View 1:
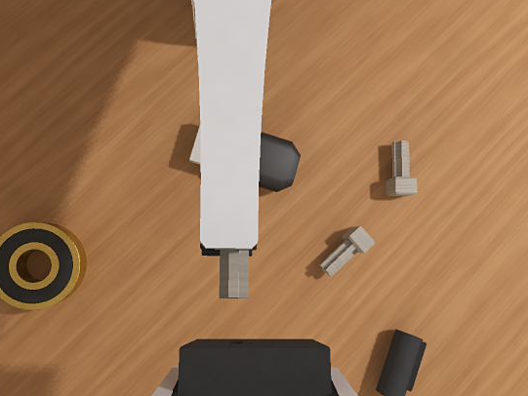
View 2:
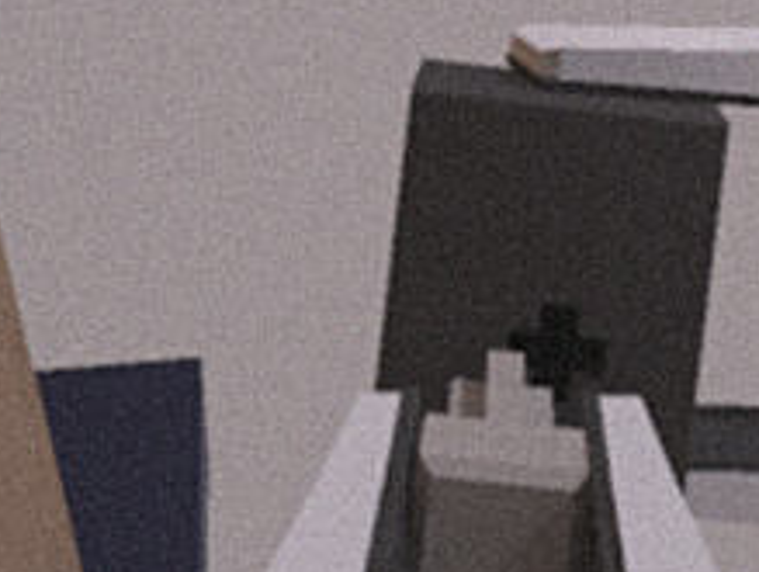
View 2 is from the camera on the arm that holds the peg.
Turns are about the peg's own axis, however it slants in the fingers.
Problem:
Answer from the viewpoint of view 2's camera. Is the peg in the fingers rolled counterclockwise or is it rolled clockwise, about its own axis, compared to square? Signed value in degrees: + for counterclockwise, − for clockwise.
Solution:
-5

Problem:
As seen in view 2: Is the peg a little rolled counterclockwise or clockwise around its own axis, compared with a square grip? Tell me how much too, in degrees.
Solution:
Clockwise, 5°
